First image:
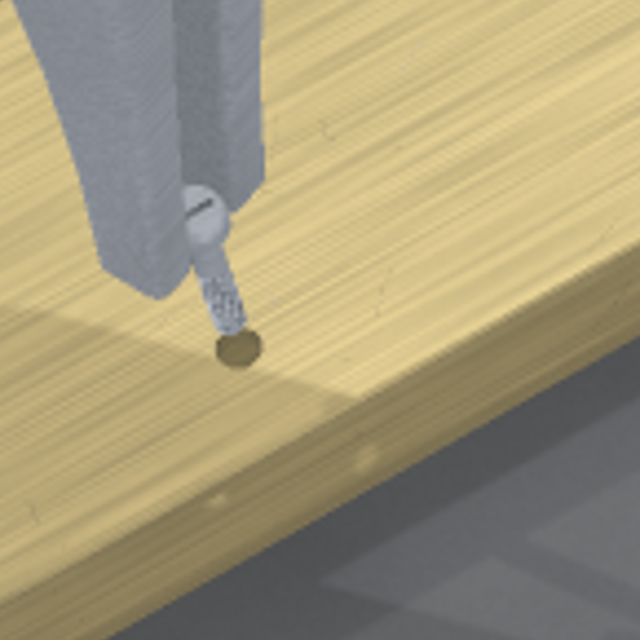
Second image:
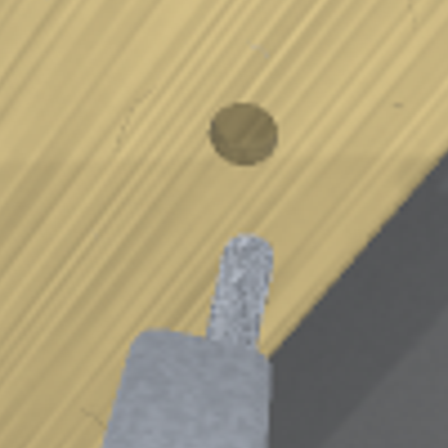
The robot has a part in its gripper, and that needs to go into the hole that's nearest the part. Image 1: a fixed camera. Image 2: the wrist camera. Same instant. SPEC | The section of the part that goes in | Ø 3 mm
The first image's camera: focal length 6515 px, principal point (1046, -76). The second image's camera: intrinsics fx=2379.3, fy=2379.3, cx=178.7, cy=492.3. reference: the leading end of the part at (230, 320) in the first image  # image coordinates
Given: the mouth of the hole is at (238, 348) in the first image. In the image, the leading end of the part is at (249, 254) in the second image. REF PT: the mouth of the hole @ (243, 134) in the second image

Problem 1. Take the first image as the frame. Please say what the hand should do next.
Swing the part's tail end 3.9 degrees right and 4.4 degrees away from the camera, pivoting on its tip. Move the part 3.0 mm away from the camera. Then push it straight in.
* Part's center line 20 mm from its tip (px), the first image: (195, 219)
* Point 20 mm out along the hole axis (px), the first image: (217, 230)
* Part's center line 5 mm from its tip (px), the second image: (238, 305)
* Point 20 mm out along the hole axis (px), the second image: (203, 303)
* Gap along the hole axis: 9.8 mm
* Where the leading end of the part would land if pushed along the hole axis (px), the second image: (266, 174)
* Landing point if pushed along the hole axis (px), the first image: (240, 377)
